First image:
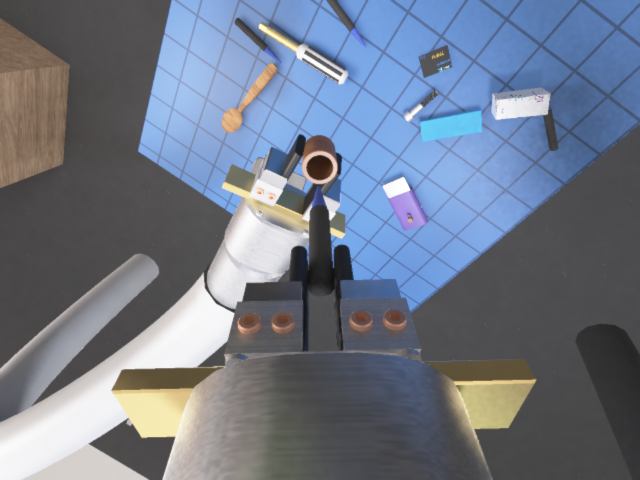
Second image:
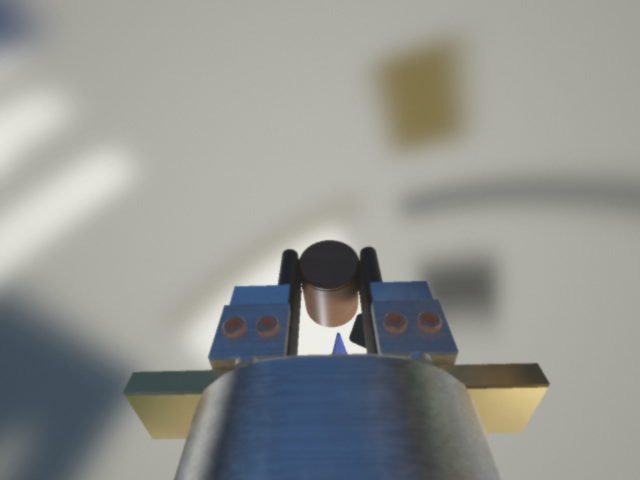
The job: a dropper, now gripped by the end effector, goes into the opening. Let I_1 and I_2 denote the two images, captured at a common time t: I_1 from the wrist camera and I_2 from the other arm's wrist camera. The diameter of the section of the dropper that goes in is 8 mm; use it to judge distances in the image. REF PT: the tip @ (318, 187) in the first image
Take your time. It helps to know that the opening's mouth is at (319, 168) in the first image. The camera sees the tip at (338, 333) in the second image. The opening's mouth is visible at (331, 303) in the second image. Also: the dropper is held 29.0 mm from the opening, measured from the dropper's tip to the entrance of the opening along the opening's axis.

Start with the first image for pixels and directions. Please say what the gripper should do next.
It's lined up and straight, so slide it straight in.
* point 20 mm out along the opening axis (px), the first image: (320, 183)
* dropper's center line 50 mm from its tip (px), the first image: (320, 248)
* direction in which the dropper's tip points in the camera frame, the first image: [-0.01, -0.58, 0.82]
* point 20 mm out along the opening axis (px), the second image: (333, 327)
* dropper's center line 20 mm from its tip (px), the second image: (339, 352)
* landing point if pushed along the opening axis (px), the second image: (336, 300)
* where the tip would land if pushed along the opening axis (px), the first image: (318, 164)
